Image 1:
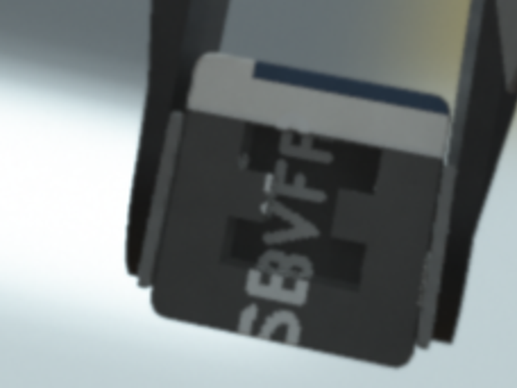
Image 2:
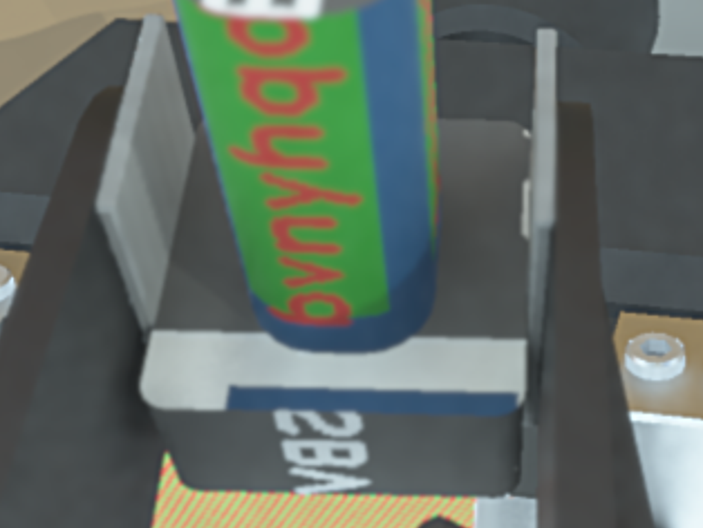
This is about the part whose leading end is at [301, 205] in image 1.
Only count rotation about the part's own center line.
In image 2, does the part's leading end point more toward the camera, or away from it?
Away
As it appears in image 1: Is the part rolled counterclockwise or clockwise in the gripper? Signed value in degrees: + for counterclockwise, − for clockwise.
0
